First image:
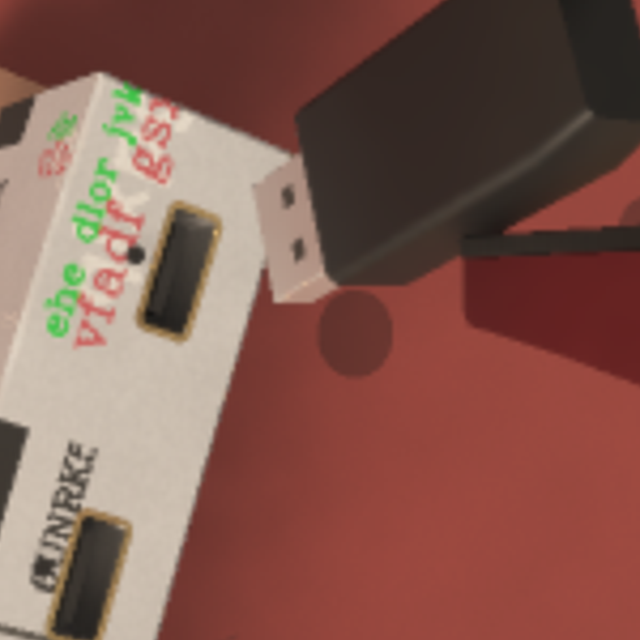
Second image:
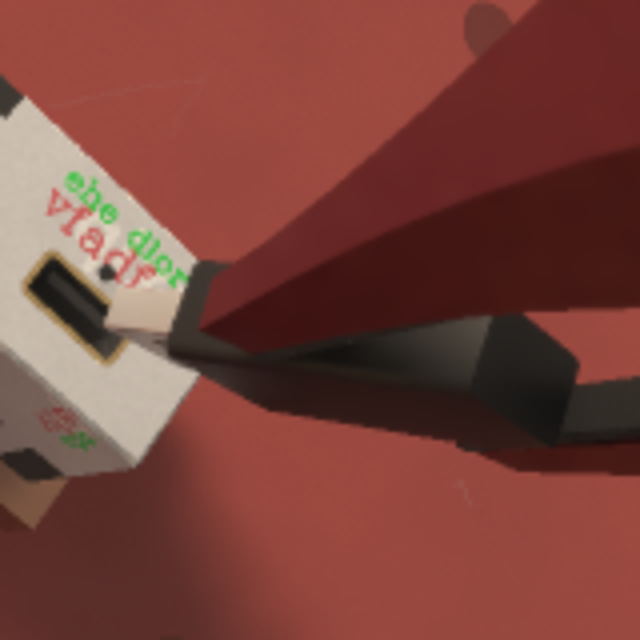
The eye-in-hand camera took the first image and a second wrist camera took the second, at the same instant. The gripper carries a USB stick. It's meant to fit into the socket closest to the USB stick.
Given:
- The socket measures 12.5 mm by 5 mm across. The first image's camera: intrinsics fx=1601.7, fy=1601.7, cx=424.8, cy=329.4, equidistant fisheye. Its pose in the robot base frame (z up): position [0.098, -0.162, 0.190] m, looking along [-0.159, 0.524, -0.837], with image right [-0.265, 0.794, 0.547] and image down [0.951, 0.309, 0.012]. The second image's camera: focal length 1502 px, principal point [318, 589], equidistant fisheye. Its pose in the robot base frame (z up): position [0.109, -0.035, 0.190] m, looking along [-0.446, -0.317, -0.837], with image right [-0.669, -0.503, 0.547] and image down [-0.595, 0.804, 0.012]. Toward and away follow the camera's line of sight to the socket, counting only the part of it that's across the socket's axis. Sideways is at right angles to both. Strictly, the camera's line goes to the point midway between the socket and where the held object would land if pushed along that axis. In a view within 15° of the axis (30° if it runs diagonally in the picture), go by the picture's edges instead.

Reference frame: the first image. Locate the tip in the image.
[281, 244]
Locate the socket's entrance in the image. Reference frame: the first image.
[179, 271]
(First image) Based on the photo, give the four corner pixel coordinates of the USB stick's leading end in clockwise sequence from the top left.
[250, 186], [289, 187], [312, 303], [273, 304]
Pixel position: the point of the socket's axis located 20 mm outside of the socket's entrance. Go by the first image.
[268, 267]
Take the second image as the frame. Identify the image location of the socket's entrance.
[79, 308]
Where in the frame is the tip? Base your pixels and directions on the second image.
[149, 327]
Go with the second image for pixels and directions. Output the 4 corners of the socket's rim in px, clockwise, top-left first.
[51, 254], [132, 328], [107, 361], [25, 288]
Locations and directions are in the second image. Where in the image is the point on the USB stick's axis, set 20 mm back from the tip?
[293, 344]
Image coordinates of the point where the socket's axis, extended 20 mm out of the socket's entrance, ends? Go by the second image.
[162, 277]
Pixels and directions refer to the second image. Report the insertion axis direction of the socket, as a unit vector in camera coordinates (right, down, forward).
[-0.55, -0.01, 0.84]
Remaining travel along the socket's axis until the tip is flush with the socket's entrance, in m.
0.0154 m
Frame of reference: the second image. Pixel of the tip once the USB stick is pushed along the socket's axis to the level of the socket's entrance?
[87, 347]
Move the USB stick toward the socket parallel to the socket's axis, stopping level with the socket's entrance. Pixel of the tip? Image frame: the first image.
[212, 249]
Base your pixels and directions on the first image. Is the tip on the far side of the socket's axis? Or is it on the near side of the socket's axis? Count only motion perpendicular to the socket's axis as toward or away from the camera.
far side
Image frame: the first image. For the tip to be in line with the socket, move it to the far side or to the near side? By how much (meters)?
0.0039 m to the near side
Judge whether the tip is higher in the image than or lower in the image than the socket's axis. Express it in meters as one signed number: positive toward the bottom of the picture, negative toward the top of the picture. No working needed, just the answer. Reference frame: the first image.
-0.0021
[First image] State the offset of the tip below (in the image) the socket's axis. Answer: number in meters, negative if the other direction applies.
-0.0021
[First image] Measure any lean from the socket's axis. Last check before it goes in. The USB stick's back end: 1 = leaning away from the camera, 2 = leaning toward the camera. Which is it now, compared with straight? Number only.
1
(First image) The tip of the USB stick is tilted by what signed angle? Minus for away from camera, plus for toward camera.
+7°
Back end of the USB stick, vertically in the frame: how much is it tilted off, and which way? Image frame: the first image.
18°, up
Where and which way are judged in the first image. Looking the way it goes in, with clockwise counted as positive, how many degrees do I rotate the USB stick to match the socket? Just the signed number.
+20
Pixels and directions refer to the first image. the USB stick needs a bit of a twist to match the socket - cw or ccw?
cw
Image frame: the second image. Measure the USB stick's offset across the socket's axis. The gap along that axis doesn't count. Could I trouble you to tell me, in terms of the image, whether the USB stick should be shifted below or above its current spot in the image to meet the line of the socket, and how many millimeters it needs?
Above, 4.4 mm
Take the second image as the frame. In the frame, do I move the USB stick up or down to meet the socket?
up
